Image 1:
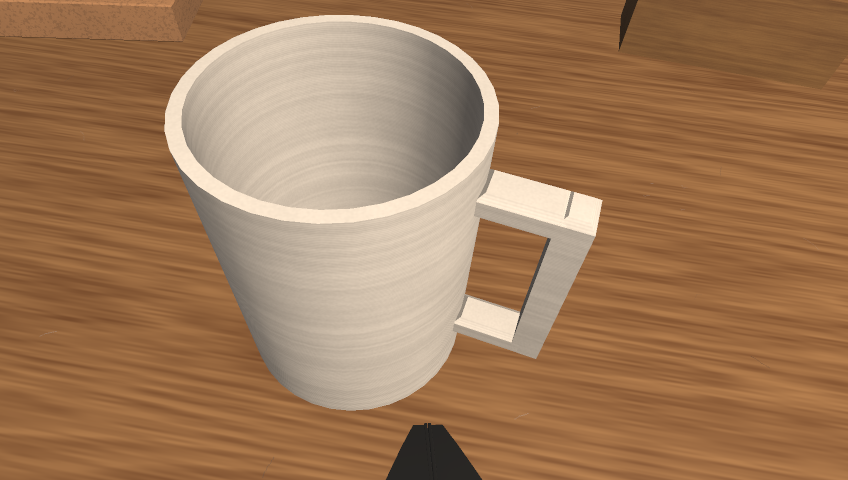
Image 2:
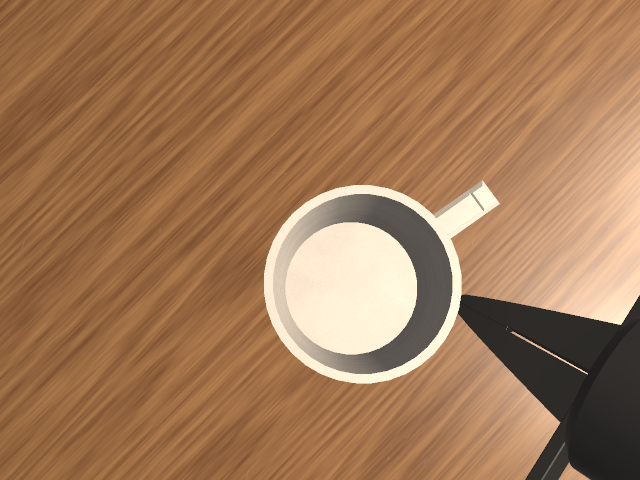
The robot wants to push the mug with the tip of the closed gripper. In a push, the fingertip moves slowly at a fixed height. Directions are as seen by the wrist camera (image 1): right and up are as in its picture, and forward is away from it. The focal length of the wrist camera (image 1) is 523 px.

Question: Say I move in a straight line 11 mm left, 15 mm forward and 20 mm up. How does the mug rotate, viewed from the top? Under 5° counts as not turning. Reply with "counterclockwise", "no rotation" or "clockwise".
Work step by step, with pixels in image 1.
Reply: The push goes from (427, 433) to (393, 355).
In image 1, it goes mostly up.
The center of mass is at (370, 249). Projected to the push's height, it's at (372, 298).
The push's line passes through the center of mass.
Pushing up, through the center of mass, slides it with almost no turn.
Answer: no rotation

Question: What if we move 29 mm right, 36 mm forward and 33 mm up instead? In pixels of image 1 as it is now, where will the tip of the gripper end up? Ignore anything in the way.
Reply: (504, 308)

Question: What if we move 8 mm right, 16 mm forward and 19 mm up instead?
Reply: (451, 357)

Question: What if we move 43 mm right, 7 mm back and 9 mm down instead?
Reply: (574, 474)

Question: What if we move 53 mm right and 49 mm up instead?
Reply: (602, 272)
